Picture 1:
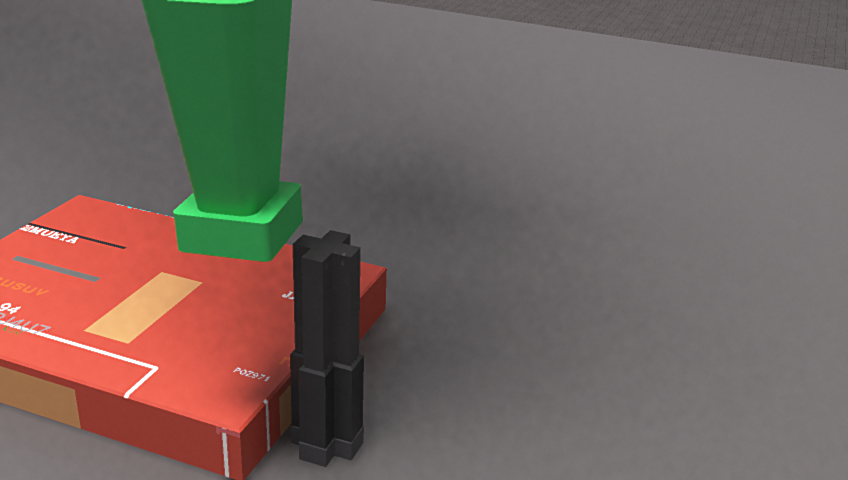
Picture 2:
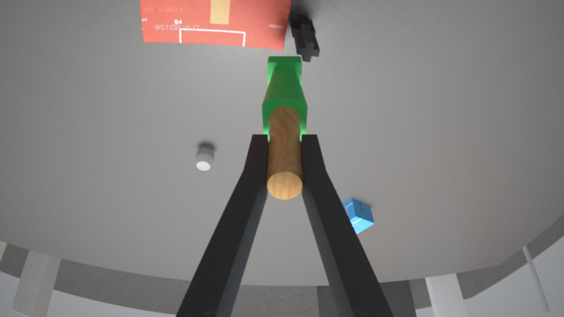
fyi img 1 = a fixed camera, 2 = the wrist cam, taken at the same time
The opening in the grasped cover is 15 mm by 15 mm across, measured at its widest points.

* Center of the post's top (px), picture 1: (326, 245)
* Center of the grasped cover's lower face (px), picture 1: (242, 235)
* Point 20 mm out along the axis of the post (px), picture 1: (326, 160)
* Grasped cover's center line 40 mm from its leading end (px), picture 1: (225, 45)
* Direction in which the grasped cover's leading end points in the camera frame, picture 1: [-0.01, 0.89, 0.45]
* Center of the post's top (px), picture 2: (308, 52)
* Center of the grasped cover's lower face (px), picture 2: (284, 70)
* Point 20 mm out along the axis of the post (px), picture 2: (312, 68)
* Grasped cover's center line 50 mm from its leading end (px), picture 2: (284, 120)
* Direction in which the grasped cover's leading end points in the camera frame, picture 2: [0.00, -0.72, 0.69]
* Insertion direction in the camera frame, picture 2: [-0.04, -0.73, 0.68]
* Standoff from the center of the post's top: 5 mm
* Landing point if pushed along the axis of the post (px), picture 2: (284, 66)
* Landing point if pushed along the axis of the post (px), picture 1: (243, 256)

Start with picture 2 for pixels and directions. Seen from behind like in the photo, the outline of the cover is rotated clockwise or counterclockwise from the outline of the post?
counterclockwise

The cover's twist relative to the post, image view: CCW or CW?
CCW

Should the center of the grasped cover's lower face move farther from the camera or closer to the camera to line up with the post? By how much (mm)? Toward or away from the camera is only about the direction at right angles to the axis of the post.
Closer, 7 mm

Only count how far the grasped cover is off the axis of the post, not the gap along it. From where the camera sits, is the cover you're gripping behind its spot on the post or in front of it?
Behind

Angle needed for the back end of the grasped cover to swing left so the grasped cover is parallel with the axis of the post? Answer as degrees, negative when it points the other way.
-2

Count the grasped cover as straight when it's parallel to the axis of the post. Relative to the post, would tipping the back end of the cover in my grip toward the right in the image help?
Yes

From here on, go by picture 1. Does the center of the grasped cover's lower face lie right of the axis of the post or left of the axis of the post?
Left

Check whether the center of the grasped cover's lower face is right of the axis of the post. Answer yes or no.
No
